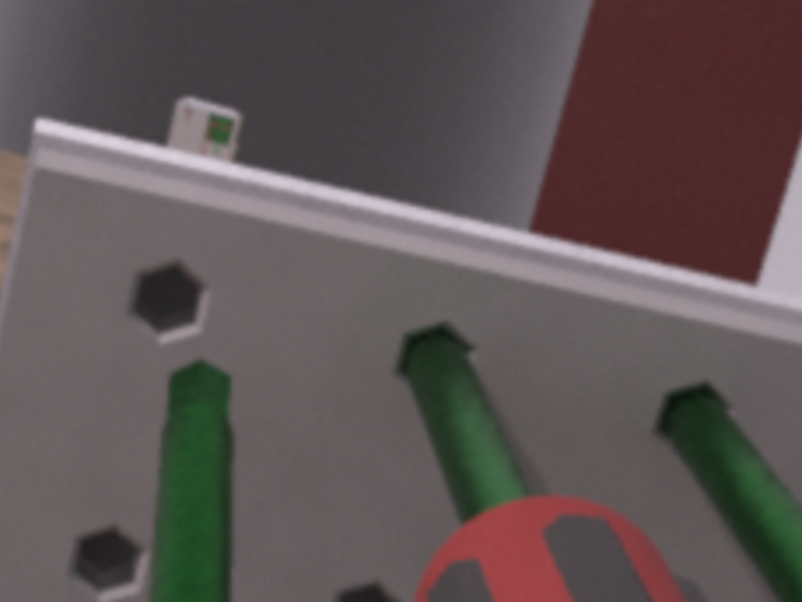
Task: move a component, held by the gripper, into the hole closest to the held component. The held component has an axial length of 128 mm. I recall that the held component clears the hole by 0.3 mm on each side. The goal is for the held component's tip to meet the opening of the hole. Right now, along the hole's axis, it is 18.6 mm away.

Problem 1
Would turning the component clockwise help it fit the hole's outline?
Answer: Yes.
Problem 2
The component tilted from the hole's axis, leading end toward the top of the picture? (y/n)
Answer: yes
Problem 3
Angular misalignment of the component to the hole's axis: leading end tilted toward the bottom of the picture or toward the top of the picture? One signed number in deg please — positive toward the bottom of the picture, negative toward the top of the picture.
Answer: -9
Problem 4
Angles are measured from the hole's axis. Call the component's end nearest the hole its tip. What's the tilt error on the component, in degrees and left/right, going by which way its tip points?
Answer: 2° right
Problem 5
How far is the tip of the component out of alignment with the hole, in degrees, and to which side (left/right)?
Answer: 2 degrees, right
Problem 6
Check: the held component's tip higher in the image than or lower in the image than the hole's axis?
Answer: lower
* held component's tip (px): (199, 388)
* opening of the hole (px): (168, 302)
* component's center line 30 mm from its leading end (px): (192, 549)
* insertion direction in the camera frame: [-0.06, -0.35, 0.93]
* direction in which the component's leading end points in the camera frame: [-0.02, -0.50, 0.87]
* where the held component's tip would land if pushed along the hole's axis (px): (196, 336)
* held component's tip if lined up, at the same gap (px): (170, 351)
